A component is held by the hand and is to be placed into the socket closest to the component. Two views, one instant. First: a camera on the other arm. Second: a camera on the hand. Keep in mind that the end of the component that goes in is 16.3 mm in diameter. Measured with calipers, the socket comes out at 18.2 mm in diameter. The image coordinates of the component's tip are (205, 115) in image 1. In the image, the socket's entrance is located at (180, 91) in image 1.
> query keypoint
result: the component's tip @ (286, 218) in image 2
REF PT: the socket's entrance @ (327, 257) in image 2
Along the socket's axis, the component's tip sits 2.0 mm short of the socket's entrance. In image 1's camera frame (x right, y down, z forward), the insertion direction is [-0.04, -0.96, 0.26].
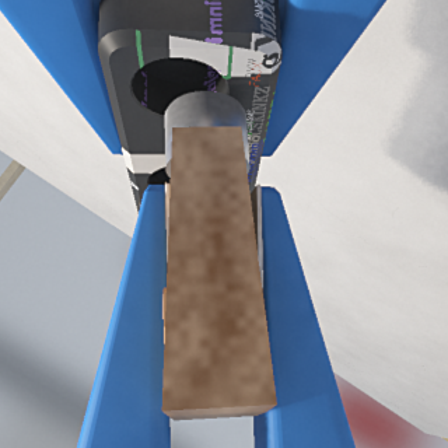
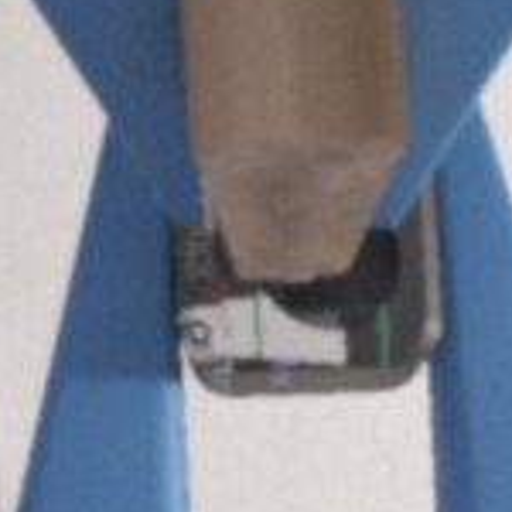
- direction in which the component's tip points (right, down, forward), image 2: [-0.07, 0.07, 1.00]
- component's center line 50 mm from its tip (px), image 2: (287, 22)
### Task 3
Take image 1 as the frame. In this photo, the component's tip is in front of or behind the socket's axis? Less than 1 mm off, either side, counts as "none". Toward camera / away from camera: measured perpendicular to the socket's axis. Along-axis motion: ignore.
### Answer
behind
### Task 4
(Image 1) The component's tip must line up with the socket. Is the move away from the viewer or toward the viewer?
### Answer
toward
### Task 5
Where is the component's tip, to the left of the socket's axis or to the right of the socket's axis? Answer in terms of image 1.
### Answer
right
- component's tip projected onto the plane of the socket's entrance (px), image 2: (286, 223)
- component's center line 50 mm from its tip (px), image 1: (216, 363)
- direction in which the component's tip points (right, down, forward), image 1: [-0.06, -0.97, 0.24]
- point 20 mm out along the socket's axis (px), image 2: (336, 204)
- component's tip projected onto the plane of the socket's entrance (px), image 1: (205, 106)
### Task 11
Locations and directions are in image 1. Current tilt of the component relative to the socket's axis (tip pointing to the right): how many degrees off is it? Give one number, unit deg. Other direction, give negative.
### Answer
-1
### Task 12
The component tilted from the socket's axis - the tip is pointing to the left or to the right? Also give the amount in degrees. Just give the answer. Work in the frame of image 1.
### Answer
left, 1°
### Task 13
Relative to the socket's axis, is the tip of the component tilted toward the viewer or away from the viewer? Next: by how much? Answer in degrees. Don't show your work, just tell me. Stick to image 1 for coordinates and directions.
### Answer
toward, 1°
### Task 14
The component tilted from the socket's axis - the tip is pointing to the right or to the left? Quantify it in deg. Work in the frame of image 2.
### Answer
right, 1°
